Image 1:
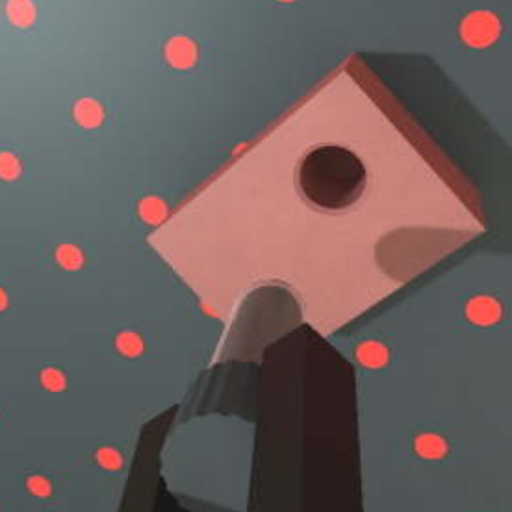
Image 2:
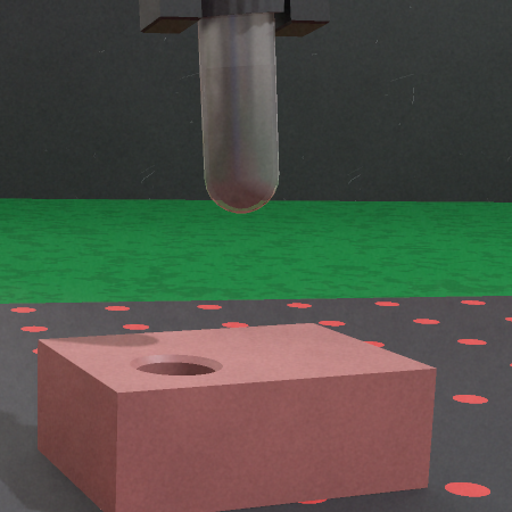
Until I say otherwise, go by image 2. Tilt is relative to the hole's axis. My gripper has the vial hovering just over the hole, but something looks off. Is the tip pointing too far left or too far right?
Too far right.
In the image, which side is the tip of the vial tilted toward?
Right
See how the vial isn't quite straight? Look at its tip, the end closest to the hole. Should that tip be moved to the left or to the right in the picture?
Left
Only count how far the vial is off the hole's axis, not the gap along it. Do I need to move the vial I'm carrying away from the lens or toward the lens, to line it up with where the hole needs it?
I need to move it toward the lens.
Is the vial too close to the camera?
No.
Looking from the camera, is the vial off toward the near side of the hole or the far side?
Far side
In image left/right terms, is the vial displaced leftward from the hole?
No
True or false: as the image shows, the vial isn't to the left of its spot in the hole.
True
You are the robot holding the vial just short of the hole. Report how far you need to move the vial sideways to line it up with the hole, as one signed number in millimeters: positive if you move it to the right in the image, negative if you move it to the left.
-10 mm
